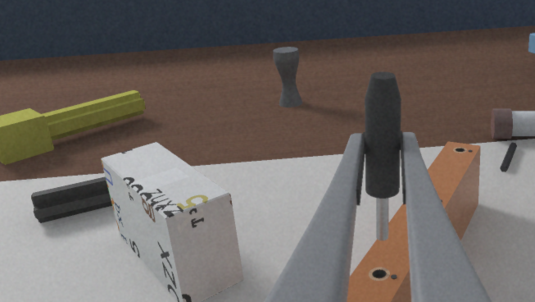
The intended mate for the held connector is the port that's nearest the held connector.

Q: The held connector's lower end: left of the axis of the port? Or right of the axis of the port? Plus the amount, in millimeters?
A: 1.4 mm right
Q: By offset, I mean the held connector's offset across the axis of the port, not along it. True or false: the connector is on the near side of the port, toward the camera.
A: False
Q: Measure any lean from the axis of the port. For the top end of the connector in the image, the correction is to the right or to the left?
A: left
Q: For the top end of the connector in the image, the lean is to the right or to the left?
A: right
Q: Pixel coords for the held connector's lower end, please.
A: (382, 238)
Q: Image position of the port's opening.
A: (379, 273)
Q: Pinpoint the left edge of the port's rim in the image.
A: (372, 274)
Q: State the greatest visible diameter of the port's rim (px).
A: 14
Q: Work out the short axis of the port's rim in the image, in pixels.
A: 9
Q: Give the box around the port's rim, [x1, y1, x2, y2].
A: [372, 269, 386, 278]
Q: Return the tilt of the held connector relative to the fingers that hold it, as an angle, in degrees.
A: 88.6
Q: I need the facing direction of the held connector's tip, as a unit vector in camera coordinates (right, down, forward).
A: [-0.01, 0.92, 0.39]
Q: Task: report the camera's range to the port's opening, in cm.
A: 18.0 cm
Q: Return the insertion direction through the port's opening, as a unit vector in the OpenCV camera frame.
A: [0.02, 0.93, 0.37]
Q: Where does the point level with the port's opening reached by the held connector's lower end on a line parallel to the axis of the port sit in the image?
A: (383, 268)
